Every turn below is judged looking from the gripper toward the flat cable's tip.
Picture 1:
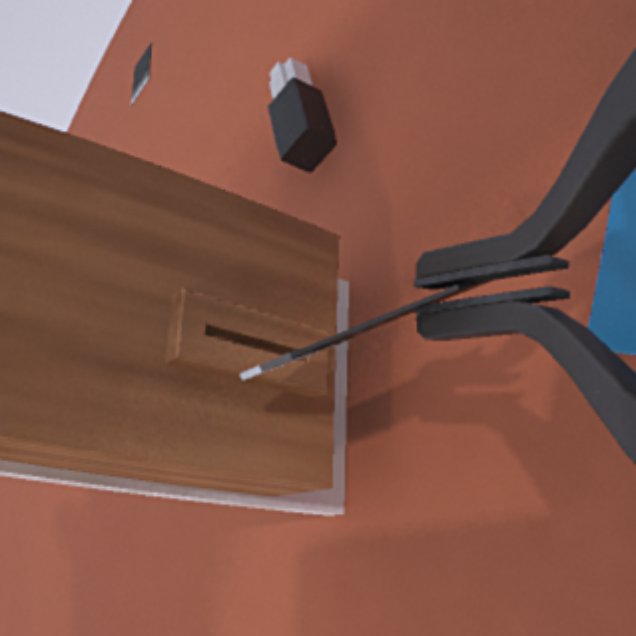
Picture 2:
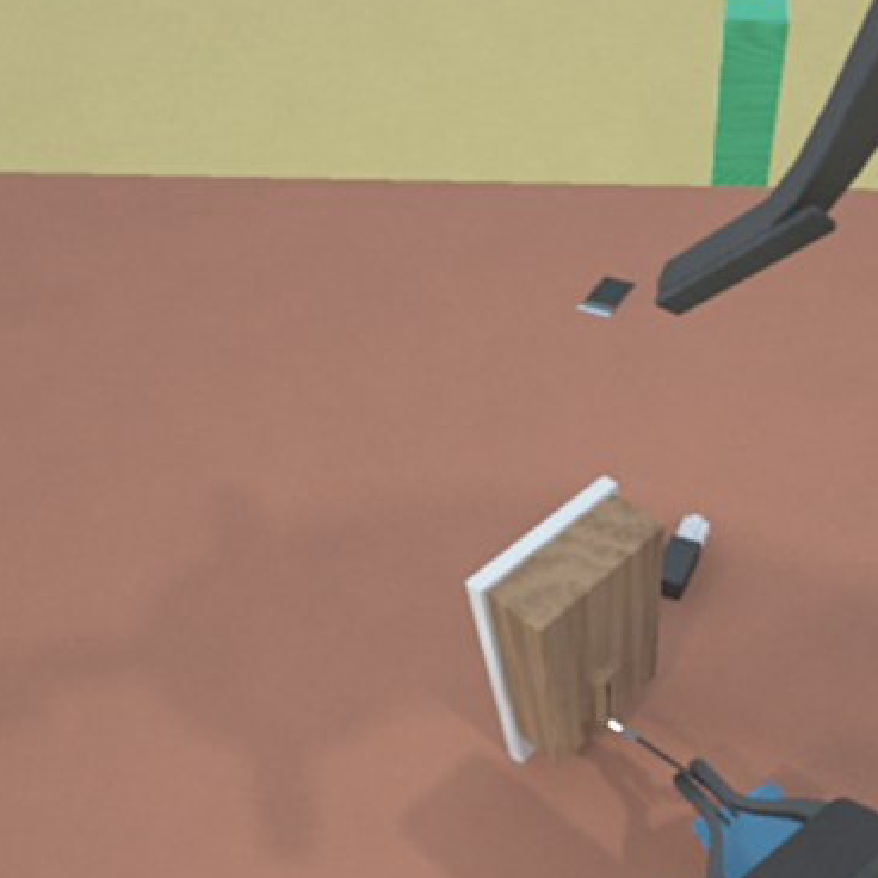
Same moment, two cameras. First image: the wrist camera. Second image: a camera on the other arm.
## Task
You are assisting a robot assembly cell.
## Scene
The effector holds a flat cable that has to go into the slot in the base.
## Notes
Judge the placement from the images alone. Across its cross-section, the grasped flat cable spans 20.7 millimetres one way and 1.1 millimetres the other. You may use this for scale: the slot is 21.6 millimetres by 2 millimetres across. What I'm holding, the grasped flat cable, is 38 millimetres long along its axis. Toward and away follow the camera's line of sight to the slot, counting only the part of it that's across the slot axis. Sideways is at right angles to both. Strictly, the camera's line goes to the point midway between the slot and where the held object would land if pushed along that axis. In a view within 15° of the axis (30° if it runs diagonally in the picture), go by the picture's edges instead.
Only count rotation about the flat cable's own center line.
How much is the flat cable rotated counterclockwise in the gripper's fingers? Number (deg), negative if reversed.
15

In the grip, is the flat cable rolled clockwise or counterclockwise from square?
counterclockwise
